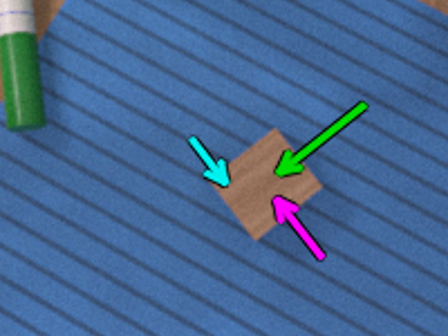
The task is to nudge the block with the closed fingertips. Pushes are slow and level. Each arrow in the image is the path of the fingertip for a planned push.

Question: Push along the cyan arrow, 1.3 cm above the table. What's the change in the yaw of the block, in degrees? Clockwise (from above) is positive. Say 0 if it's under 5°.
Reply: -22
